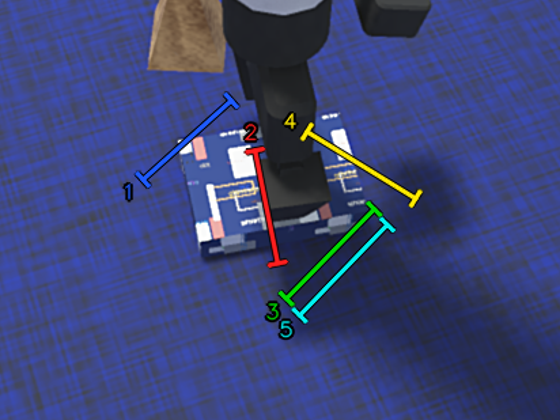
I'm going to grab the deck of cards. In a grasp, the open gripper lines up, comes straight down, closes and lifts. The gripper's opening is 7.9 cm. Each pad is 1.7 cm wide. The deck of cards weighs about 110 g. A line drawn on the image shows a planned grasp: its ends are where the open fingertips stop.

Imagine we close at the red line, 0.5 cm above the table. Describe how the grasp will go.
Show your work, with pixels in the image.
Open fingertips: [255, 150] and [277, 263]
Way in: a finger hits the deck of cards at [244, 139].
Answer: A finger hits the deck of cards on the way in.
